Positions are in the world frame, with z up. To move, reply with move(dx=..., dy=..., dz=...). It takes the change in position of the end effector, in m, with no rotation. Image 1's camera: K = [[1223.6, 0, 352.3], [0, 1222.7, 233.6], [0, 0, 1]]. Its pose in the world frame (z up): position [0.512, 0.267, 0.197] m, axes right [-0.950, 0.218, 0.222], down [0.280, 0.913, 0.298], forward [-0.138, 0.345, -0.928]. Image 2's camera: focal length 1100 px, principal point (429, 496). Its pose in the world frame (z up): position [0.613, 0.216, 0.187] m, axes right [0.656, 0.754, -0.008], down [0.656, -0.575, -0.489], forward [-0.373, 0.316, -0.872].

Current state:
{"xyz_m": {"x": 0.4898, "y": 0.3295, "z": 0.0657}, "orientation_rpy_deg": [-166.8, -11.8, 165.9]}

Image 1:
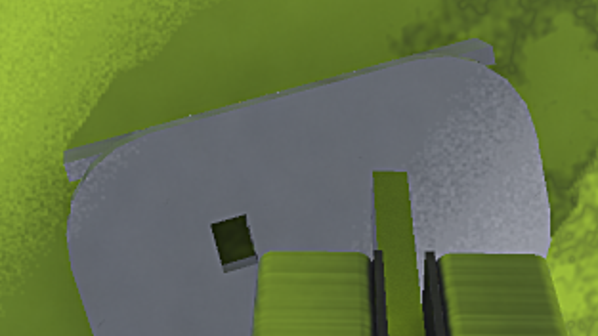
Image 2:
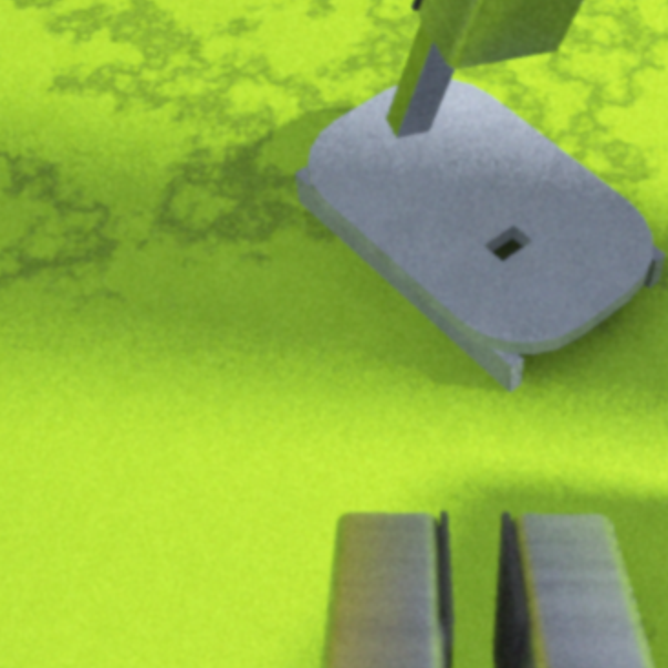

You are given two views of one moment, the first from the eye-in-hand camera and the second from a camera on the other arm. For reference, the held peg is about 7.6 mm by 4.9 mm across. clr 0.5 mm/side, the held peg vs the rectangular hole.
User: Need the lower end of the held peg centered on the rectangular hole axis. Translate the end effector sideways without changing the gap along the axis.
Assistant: move(dx=0.0221, dy=0.0081, dz=0.0000)

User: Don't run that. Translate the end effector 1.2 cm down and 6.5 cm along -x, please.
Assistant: move(dx=-0.0650, dy=0.0000, dz=-0.0120)
